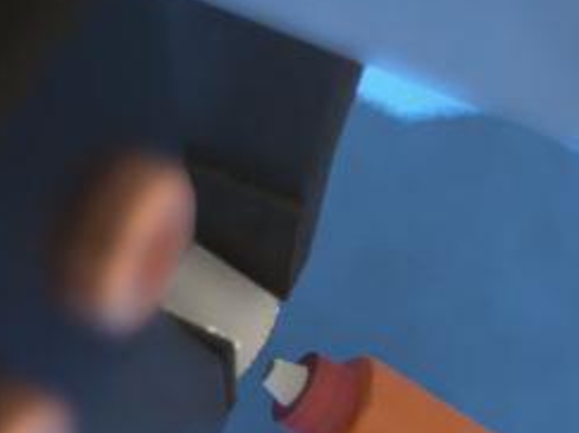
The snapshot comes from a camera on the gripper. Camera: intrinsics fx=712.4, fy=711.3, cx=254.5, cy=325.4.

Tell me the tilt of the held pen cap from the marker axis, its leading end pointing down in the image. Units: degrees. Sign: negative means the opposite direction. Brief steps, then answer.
Leading end at (244, 344)
10 mm back along its center line: (191, 309)
If it were straight, that would be at (189, 311)
The difference has a component of 2.6 px up in the image
At about 6.57 px/mm, that's 2.6 / 6.57 = 0.4 mm
Its back end leans asin(0.4 / 10) = 2° that way, so its leading end points down in the image
So: 2
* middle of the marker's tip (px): (267, 370)
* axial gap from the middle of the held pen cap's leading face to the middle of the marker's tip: 4.9 mm
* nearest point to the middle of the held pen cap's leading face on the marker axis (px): (241, 354)
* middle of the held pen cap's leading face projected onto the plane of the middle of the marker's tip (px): (270, 360)
